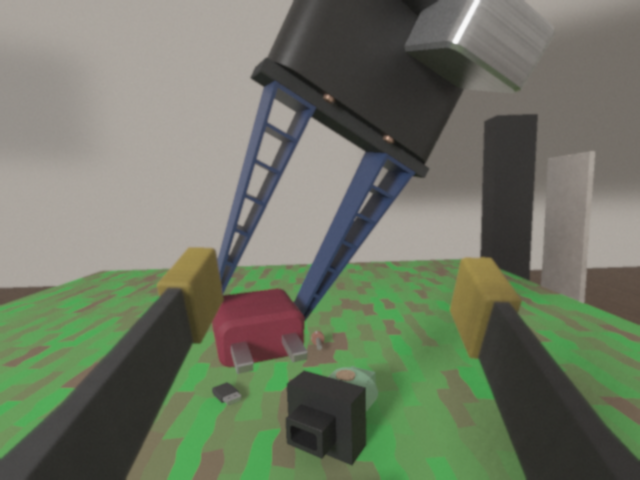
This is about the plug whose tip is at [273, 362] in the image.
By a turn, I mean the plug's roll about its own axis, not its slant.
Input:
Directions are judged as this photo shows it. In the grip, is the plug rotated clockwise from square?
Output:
no
